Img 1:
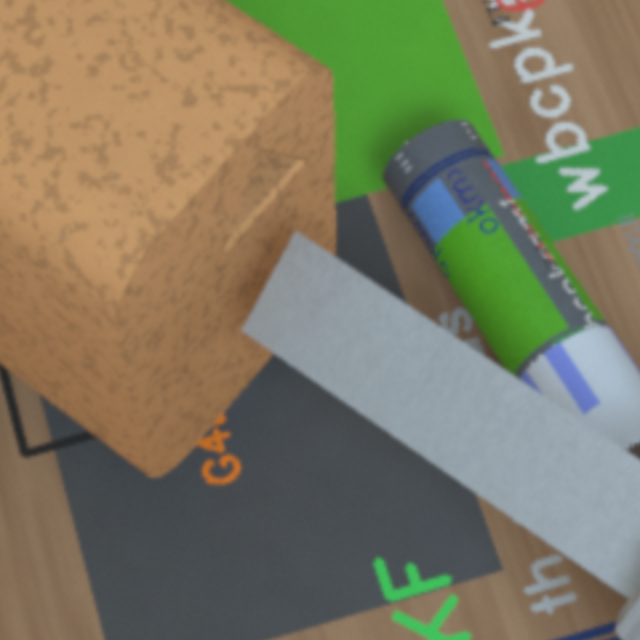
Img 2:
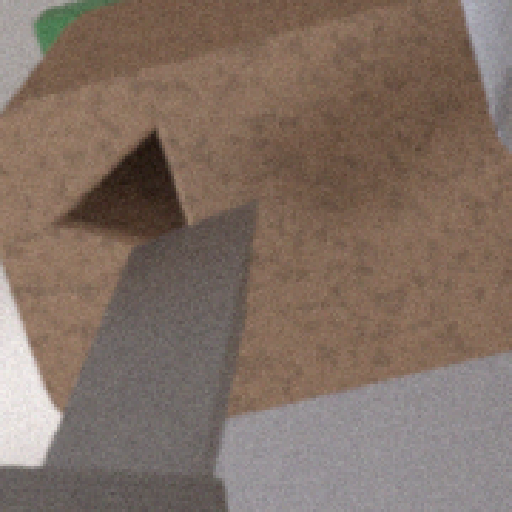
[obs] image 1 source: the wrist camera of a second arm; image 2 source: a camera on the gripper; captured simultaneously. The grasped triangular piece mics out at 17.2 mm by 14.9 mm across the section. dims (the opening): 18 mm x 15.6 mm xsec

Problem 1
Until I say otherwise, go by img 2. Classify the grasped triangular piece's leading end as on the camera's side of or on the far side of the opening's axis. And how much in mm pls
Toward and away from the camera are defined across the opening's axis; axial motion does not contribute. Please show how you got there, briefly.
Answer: Img 2: leading end at (211, 258), opening at (137, 201)
Img 1: leading end at (282, 277), opening at (264, 188)
Let g be the gap along the axis, d the offset away from img 2's camera, and s the offset to the right in img 2
s ≈ 11.0 mm
In img 2 it looks 3.1 mm out along the axis: 0.41 g + 0.91 d - 0.06 s = 3.1
In img 1 it looks 9.5 mm out along the axis: 0.95 g - 0.26 d + 0.18 s = 9.5
Solving: g = 8.1 mm, d = 0.5 mm
So: 0.5 mm to the far side
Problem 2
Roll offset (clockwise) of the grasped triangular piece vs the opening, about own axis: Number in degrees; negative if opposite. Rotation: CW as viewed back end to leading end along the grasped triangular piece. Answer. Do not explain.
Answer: 22
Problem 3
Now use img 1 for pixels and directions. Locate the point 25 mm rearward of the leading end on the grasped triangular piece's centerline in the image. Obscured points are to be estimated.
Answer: (421, 371)
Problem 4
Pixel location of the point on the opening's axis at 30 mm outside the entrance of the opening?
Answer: (430, 302)
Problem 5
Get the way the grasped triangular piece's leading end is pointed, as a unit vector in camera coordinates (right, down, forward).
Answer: [-0.79, -0.50, 0.36]
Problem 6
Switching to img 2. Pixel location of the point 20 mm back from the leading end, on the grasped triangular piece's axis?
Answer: (190, 333)
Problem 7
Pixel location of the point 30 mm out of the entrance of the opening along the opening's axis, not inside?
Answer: (94, 309)
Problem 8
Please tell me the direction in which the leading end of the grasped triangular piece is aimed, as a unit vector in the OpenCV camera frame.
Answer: [0.04, -0.18, 0.98]
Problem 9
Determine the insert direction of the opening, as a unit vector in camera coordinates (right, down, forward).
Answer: [0.03, -0.19, 0.98]
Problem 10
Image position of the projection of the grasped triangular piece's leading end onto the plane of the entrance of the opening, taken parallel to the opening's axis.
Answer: (218, 231)
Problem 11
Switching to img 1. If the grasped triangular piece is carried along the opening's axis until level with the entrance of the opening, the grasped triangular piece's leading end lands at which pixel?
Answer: (239, 247)
